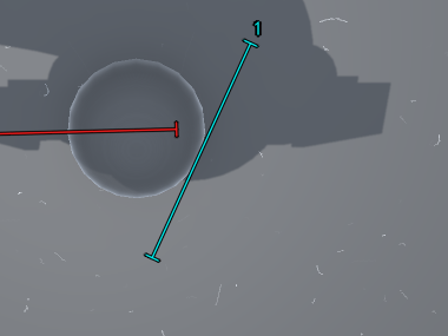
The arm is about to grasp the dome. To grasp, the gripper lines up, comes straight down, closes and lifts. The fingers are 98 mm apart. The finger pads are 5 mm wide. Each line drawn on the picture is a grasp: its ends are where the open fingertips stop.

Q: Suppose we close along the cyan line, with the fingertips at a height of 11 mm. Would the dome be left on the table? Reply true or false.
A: true
